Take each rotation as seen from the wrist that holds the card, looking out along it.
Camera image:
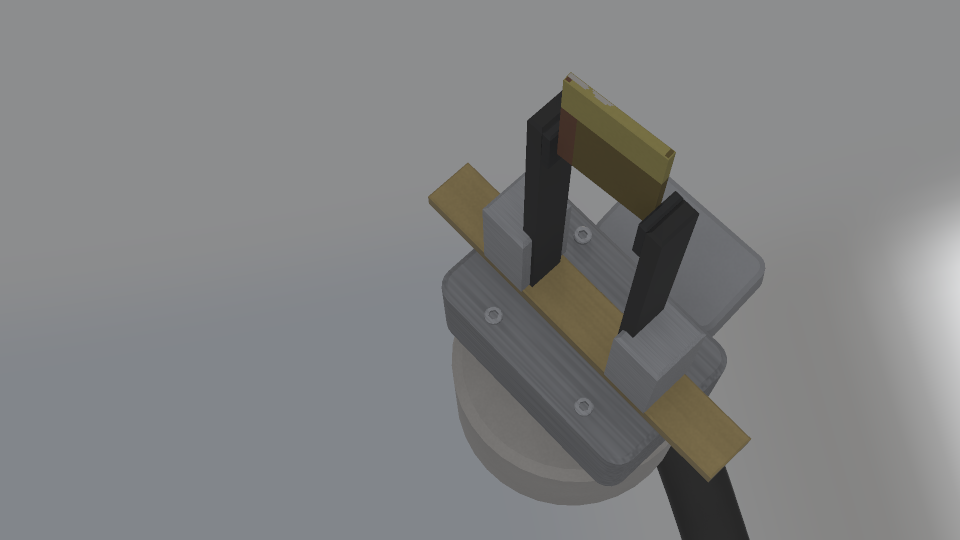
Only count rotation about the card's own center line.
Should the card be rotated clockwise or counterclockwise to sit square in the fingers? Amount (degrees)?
5.6° counterclockwise
